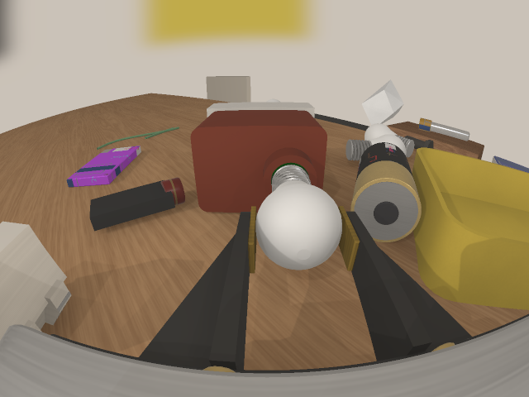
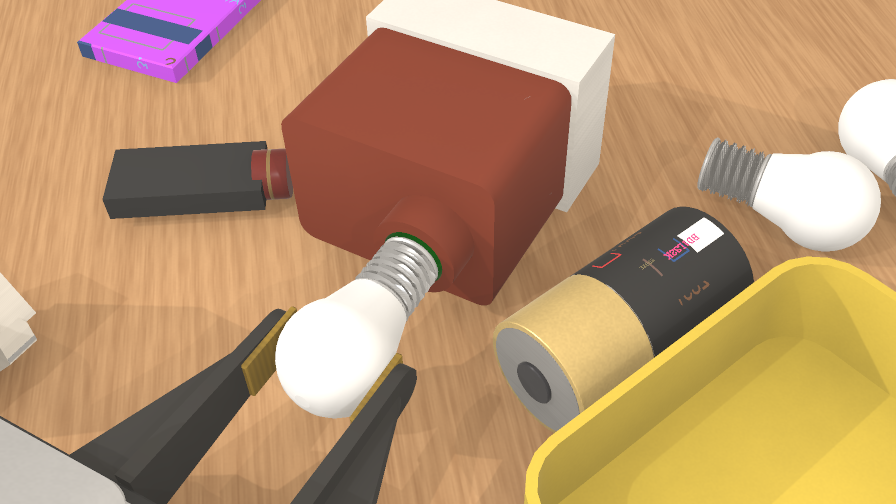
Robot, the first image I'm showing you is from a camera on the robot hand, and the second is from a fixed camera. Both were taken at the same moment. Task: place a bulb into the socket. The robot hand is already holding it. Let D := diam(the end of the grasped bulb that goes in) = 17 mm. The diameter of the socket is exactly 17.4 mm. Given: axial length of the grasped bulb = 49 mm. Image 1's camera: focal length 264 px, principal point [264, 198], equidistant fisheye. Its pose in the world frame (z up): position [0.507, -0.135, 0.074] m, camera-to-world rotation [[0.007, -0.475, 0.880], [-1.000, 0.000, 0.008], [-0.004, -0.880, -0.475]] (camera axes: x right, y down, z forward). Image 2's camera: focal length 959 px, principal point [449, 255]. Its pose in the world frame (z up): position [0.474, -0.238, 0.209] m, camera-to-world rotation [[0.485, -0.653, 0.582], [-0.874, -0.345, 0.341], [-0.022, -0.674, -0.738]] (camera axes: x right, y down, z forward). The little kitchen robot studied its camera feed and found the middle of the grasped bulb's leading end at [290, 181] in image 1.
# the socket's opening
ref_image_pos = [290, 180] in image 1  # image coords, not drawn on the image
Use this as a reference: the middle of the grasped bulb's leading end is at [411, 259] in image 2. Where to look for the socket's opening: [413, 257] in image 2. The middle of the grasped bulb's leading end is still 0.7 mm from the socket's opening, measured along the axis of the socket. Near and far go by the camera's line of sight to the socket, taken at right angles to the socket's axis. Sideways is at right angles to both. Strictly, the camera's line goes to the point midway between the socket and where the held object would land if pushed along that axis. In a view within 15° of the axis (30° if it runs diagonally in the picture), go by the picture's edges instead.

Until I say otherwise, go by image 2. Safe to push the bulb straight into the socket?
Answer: Yes. It's lined up and straight, so guide it straight in.
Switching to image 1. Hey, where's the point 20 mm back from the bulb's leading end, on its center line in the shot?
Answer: [294, 203]
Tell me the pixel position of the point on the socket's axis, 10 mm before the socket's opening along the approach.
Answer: [292, 190]
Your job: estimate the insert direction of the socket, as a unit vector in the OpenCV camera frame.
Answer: [0.01, -0.47, 0.88]
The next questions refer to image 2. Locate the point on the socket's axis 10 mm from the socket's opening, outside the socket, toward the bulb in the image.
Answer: [393, 283]
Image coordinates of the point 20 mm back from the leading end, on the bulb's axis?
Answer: [370, 312]
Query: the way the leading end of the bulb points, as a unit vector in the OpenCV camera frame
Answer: [0.48, -0.65, 0.58]
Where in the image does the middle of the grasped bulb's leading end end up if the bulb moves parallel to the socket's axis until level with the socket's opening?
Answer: [413, 257]
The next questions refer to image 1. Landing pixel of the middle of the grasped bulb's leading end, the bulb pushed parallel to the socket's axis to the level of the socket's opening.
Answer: [290, 180]
